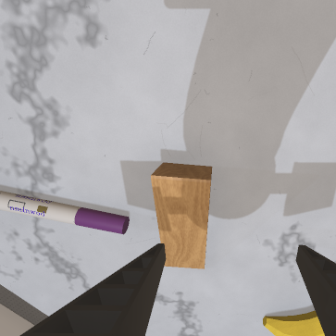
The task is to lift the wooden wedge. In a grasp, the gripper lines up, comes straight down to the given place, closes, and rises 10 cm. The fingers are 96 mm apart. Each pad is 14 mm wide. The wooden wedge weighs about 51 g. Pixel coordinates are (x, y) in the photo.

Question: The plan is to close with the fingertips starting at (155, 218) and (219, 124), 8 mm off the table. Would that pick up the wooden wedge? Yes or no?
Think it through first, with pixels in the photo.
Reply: Way in: a finger hits the wooden wedge at (158, 229).
Answer: No
